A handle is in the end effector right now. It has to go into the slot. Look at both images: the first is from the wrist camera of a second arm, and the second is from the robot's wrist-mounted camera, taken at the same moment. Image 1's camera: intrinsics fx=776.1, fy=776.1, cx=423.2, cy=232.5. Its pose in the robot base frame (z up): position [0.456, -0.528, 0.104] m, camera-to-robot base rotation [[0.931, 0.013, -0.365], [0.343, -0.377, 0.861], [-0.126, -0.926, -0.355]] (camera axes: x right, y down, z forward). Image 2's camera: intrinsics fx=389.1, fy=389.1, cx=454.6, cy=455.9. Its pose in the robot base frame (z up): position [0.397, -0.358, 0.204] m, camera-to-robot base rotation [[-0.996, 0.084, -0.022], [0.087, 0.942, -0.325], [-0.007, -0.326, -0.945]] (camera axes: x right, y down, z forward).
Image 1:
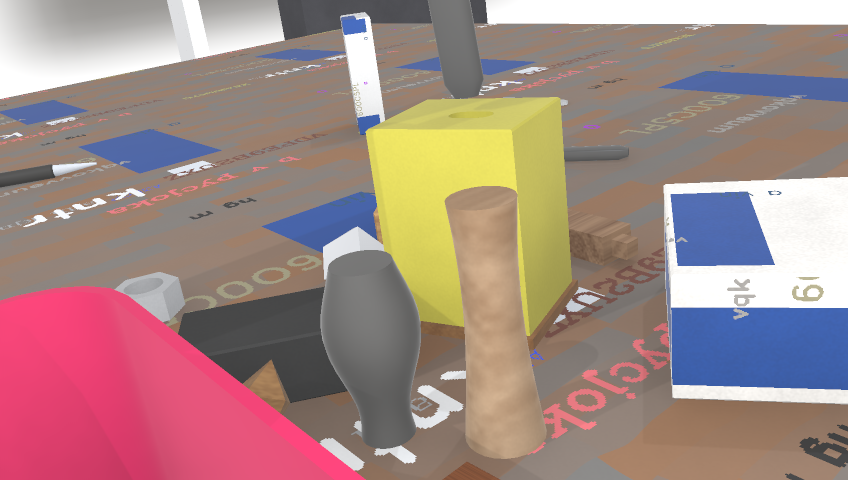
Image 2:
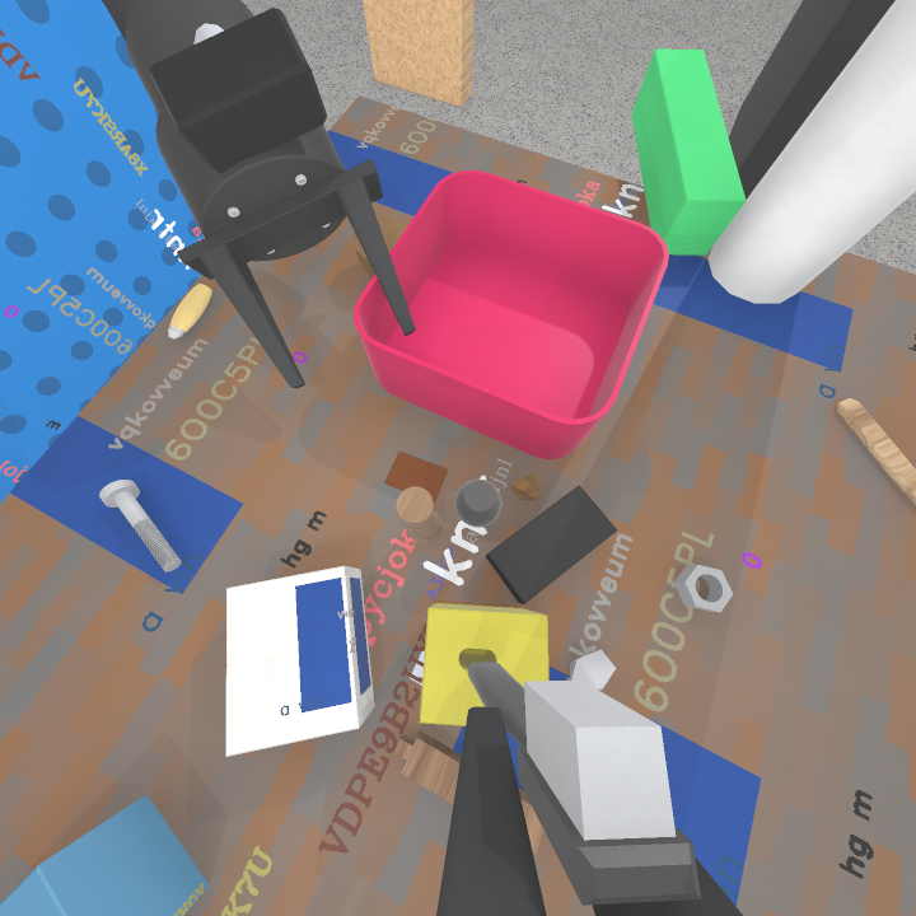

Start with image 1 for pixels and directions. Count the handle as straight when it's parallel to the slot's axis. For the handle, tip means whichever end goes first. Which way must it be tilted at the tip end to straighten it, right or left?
left
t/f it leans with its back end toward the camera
false
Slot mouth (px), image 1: x=471, y=114
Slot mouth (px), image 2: x=477, y=659
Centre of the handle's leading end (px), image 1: x=466, y=96
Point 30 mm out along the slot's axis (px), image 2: x=483, y=679
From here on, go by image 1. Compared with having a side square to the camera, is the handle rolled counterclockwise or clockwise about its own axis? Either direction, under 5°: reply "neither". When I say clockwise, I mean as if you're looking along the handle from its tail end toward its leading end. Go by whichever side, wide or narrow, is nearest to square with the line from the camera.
Clockwise
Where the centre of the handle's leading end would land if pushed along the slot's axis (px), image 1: x=468, y=113
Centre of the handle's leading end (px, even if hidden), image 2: x=482, y=668
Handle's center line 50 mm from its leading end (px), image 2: x=519, y=716
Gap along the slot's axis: 4 mm
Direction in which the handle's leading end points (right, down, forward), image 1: [0.20, 0.93, 0.31]
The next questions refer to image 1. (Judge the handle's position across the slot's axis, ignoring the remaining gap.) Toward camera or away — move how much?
2 mm toward the camera.
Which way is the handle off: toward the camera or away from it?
Away from the camera, 2 mm.
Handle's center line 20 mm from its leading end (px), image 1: x=452, y=20
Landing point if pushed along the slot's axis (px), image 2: x=482, y=666
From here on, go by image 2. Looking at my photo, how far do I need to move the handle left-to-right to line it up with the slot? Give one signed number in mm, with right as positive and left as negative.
-1 mm
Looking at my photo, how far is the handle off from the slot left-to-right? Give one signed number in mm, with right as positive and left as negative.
+1 mm
